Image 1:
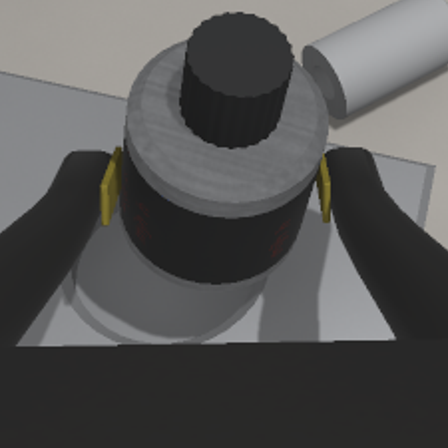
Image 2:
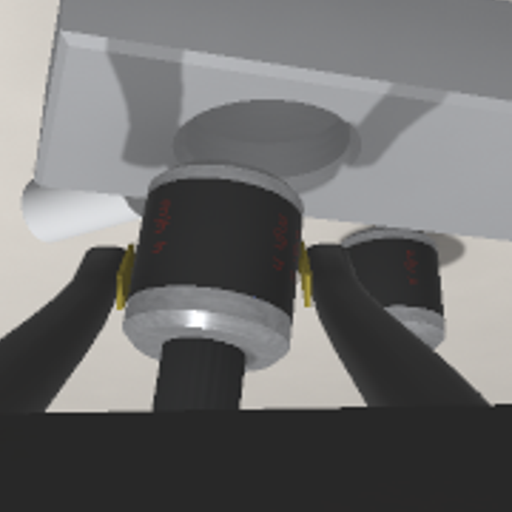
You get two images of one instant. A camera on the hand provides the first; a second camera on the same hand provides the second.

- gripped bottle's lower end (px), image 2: (227, 192)
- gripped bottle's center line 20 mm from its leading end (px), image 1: (222, 145)
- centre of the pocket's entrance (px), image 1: (165, 247)
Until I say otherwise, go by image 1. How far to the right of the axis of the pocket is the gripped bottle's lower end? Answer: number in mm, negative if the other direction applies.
7.4
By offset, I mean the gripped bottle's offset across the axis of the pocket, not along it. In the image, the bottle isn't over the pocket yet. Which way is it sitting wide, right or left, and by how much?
Right, 7.4 mm
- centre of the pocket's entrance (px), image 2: (267, 149)
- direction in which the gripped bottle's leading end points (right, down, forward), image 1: [-0.15, 0.63, 0.76]
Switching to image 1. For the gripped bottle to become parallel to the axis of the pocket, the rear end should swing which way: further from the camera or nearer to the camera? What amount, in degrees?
0 degrees
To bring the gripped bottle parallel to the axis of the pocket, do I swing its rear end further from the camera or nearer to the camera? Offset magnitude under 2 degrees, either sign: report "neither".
neither
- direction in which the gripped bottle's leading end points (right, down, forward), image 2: [0.10, -0.87, 0.48]
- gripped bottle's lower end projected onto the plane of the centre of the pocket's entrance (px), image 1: (210, 239)
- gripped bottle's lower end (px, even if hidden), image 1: (209, 215)
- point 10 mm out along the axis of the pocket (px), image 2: (267, 197)
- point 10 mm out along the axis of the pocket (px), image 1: (162, 217)
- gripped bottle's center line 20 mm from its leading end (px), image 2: (212, 294)
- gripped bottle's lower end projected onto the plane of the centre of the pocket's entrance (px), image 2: (228, 153)
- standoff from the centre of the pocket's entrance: 8.2 mm
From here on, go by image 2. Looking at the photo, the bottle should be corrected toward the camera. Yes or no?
Yes
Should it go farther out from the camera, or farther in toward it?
Farther in toward the camera, 1.4 mm.
